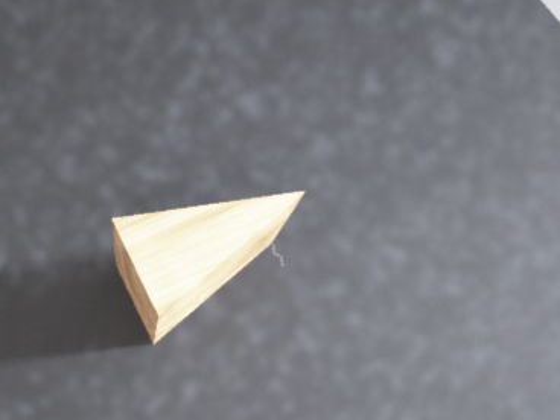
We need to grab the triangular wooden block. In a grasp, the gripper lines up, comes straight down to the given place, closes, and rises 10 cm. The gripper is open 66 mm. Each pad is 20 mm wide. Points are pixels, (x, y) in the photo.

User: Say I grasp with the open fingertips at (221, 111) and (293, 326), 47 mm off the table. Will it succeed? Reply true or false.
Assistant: false
